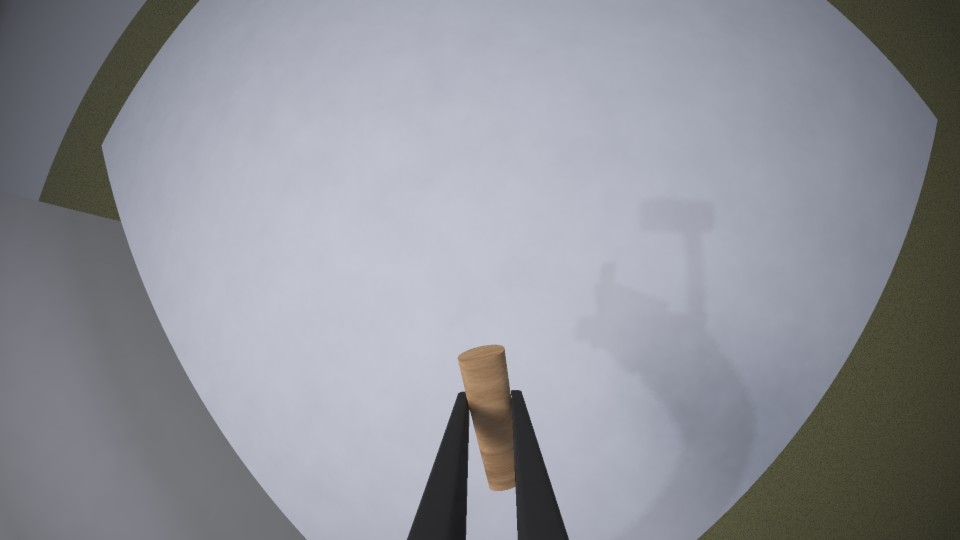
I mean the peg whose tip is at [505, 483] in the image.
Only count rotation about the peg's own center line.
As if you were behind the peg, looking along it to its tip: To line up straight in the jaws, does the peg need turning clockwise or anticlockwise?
clockwise

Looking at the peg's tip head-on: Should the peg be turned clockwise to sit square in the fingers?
no

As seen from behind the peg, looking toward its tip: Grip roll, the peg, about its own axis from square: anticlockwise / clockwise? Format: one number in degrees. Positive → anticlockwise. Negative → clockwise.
12
